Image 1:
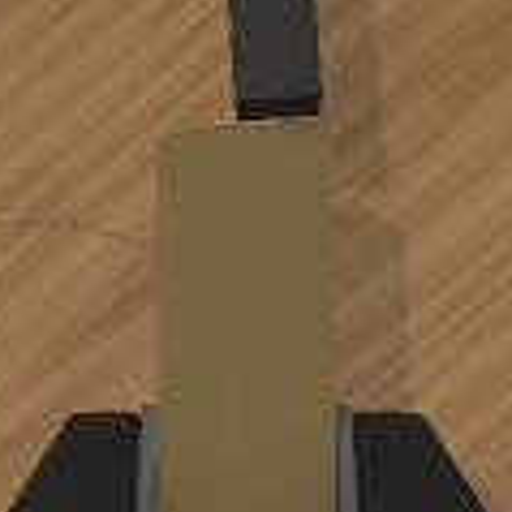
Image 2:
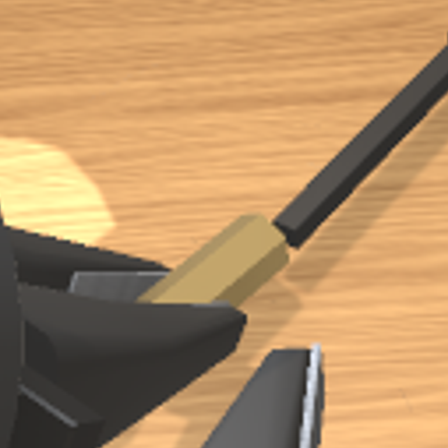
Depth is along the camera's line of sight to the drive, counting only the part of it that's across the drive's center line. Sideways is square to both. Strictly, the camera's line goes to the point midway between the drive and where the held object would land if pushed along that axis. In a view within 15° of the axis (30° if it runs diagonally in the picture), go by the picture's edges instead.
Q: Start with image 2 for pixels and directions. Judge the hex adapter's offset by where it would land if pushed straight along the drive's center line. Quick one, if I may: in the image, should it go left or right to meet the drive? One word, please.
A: right
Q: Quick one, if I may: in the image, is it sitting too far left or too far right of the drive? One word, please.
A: left
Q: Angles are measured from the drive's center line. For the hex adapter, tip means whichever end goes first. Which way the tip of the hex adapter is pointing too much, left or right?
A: It points too much to the right.
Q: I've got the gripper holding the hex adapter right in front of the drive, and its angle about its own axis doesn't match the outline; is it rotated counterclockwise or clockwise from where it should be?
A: It's rotated 28° clockwise from where it should be.
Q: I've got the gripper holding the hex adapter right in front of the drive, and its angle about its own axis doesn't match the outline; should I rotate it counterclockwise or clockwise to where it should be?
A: Rotate it 28° counterclockwise.
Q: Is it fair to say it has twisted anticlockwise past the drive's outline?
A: No
